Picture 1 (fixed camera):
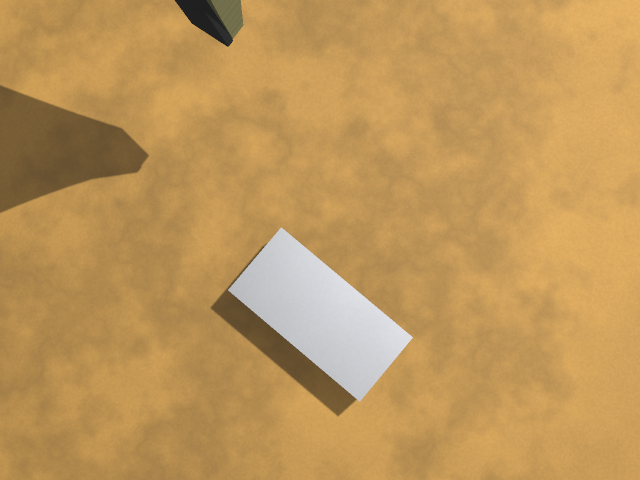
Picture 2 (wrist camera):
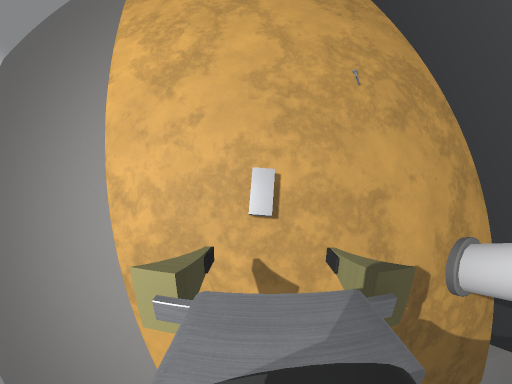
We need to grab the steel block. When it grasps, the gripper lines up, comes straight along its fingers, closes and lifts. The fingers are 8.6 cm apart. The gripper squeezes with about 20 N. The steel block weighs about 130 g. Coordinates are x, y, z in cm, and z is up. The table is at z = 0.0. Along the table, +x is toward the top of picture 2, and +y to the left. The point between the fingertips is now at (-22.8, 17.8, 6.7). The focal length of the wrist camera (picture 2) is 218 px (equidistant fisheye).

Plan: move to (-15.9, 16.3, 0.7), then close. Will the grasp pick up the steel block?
Yes

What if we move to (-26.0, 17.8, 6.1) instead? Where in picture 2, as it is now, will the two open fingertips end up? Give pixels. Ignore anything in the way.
(216, 291) and (323, 291)

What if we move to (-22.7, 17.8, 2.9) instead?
(222, 248) and (313, 249)

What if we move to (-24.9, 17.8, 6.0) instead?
(216, 277) and (323, 277)

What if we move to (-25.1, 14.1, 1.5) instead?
(262, 270) and (344, 268)
